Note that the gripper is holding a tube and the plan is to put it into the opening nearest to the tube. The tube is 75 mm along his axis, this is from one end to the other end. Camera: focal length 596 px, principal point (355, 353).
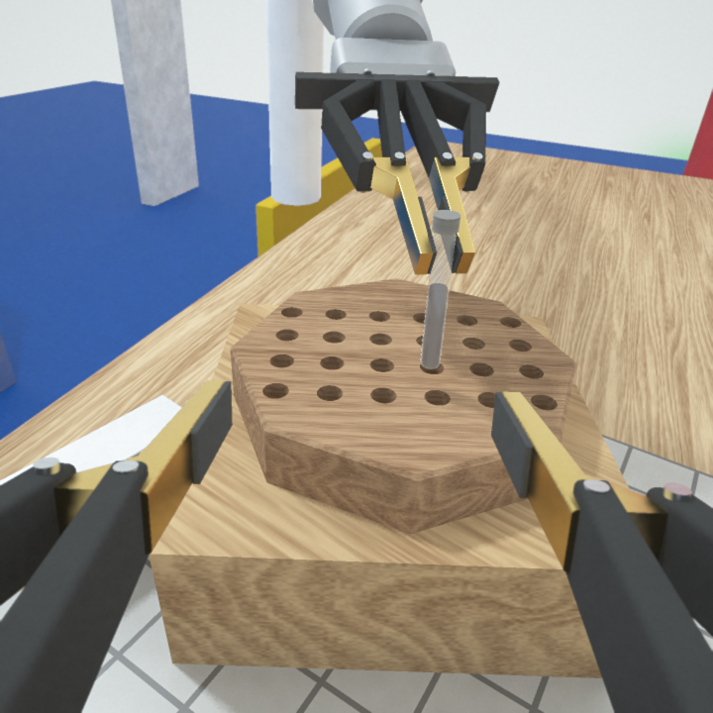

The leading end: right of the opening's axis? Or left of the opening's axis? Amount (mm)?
left, 6 mm

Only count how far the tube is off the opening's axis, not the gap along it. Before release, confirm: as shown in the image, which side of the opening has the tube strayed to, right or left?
Left

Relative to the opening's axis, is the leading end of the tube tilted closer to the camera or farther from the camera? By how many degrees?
farther, 1 degree

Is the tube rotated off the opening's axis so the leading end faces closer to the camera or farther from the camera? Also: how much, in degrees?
farther, 1 degree

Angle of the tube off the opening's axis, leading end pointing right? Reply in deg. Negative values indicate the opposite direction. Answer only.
+1

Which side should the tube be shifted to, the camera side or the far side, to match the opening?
The camera side, 5 mm.

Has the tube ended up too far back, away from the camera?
Yes

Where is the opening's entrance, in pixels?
(437, 397)

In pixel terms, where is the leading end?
(429, 364)

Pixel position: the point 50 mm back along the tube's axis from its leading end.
(440, 270)

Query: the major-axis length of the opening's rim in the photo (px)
26 px

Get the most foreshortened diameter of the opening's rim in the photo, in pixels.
15 px

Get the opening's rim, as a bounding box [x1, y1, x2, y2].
[424, 389, 450, 405]

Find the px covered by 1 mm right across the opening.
2.1

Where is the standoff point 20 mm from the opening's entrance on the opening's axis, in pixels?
(442, 363)

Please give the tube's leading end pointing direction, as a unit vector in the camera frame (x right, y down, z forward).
[-0.03, 0.84, 0.55]

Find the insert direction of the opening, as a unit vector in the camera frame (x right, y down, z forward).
[-0.05, 0.84, 0.54]

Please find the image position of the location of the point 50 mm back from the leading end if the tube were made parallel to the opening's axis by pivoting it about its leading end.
(442, 270)

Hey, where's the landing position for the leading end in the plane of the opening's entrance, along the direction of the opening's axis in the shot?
(426, 390)
